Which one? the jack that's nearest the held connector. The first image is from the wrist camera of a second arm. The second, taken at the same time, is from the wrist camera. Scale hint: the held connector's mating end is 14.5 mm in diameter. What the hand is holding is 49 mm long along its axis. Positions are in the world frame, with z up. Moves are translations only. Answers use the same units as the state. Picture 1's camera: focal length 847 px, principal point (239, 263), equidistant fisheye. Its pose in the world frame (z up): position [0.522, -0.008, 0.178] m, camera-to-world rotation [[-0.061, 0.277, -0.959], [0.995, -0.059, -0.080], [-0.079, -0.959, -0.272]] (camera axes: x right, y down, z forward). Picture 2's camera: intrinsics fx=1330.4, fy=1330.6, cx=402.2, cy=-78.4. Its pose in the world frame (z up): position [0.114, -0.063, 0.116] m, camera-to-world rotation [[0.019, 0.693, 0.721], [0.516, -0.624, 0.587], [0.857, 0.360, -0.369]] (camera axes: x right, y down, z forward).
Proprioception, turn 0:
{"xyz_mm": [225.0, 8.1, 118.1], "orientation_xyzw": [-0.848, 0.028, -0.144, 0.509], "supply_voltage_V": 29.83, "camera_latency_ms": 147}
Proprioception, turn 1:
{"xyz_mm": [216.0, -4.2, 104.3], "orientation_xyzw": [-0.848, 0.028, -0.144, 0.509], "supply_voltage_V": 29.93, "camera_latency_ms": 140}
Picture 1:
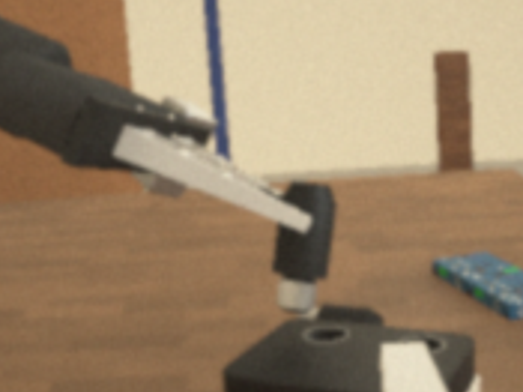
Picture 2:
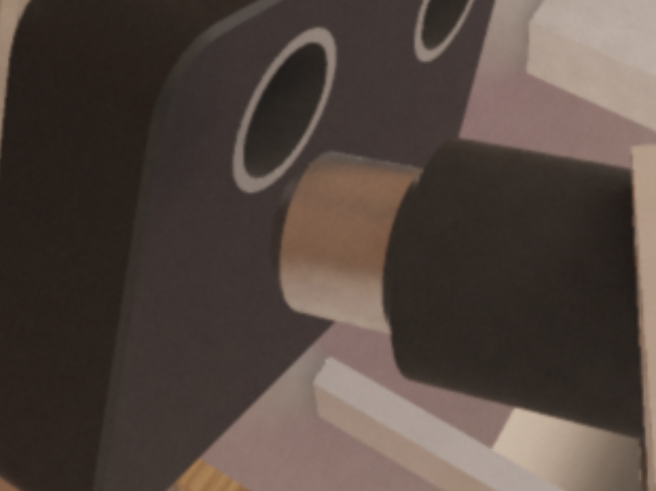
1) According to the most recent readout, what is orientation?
[-0.848, 0.028, -0.144, 0.509]
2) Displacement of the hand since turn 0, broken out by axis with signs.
[-9.0, -12.3, -13.8]
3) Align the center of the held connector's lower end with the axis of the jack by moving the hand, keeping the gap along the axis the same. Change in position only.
[2.0, 11.5, 0.0]
